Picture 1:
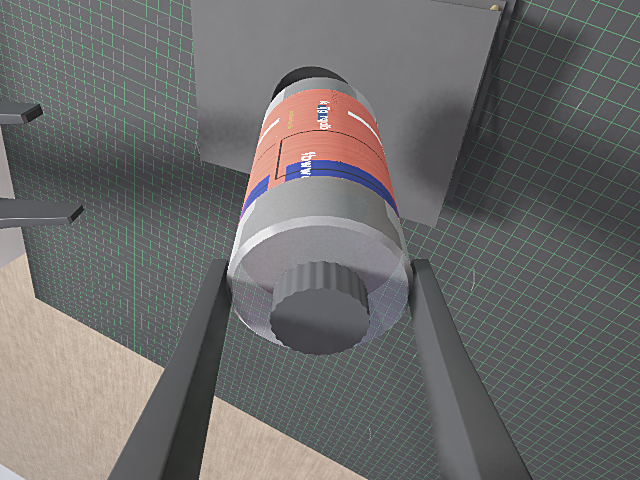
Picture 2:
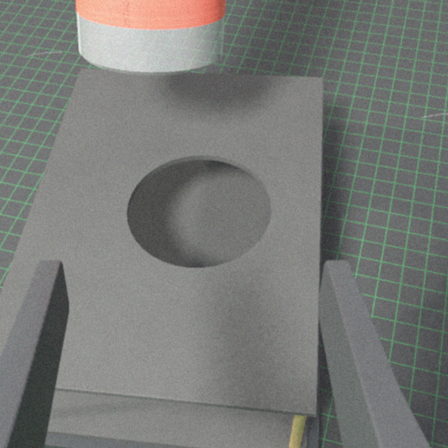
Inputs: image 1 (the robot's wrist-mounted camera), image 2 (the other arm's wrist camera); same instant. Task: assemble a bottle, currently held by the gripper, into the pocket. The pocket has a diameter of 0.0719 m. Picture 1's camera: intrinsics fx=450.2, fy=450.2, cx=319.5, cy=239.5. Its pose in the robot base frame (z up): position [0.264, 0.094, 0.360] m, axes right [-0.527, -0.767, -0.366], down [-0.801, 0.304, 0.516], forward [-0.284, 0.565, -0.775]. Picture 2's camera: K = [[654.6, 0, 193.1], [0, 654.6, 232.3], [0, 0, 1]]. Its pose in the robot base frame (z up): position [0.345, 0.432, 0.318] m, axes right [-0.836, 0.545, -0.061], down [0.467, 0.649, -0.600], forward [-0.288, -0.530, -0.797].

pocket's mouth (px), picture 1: [315, 118]
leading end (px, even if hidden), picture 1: [319, 133]
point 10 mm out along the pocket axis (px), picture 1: [310, 123]
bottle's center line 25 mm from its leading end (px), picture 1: [319, 154]
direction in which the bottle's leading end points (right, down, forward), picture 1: [0.00, -0.62, 0.79]
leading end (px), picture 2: [151, 53]
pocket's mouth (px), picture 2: [198, 207]
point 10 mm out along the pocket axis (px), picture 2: [197, 194]
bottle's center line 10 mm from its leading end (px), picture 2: [151, 30]
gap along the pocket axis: 70.1 mm
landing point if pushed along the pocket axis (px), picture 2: [166, 162]
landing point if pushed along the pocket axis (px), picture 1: [358, 98]
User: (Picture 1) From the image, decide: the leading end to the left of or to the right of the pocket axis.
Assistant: right
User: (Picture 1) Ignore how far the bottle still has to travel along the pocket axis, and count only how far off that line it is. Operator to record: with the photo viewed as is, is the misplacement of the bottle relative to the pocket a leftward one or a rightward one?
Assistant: Rightward
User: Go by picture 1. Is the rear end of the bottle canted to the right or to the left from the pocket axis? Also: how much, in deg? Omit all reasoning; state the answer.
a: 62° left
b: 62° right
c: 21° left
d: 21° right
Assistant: d
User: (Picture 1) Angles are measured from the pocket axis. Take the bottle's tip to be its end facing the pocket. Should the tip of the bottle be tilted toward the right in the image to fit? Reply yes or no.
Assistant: yes
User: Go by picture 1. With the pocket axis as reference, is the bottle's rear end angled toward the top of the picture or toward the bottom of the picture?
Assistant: down
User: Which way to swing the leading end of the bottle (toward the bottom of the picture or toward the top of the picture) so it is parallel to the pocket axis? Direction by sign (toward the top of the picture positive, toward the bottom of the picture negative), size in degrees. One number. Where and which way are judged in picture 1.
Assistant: -5
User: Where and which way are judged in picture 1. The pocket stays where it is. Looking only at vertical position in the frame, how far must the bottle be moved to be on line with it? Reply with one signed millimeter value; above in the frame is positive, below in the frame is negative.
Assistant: -17.7 mm
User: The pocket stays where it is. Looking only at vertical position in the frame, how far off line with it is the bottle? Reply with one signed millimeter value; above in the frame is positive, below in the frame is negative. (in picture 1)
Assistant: +17.7 mm
